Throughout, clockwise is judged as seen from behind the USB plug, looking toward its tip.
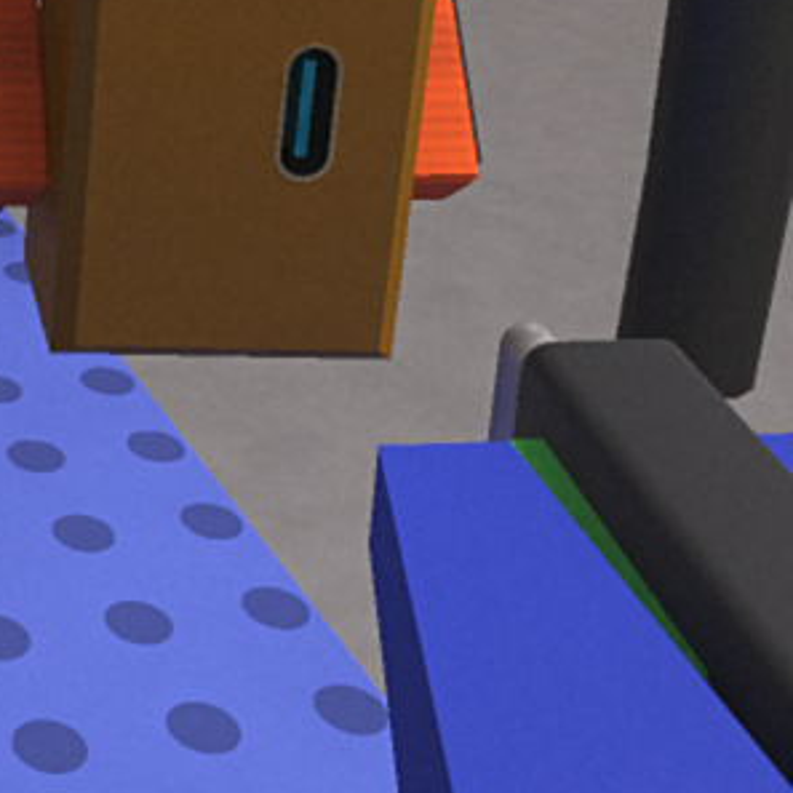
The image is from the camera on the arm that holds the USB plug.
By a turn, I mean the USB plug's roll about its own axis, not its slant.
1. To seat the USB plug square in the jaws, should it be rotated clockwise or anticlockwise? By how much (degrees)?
0°
